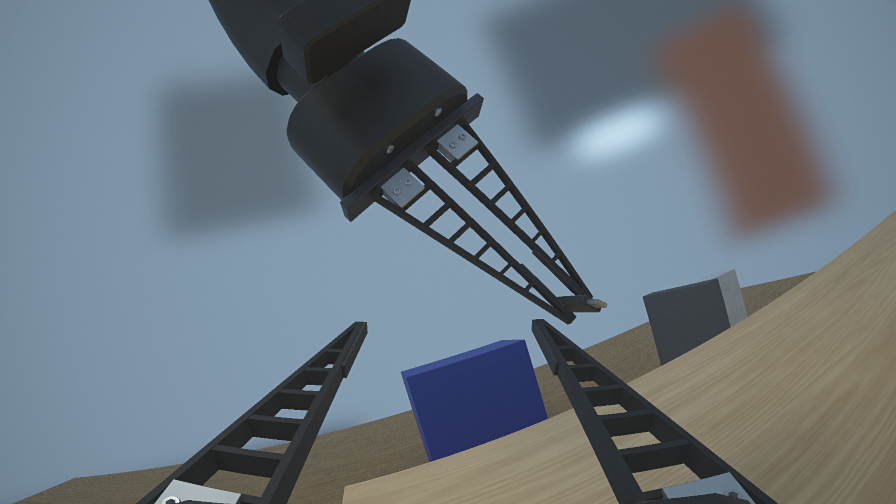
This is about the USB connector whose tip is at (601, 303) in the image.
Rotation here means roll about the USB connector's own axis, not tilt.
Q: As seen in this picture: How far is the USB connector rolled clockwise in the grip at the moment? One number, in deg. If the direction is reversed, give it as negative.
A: -26
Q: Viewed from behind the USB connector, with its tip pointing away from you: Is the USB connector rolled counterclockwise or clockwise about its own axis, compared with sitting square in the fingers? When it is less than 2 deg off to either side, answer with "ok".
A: Clockwise
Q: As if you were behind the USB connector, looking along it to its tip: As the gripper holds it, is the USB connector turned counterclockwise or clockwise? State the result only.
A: Clockwise
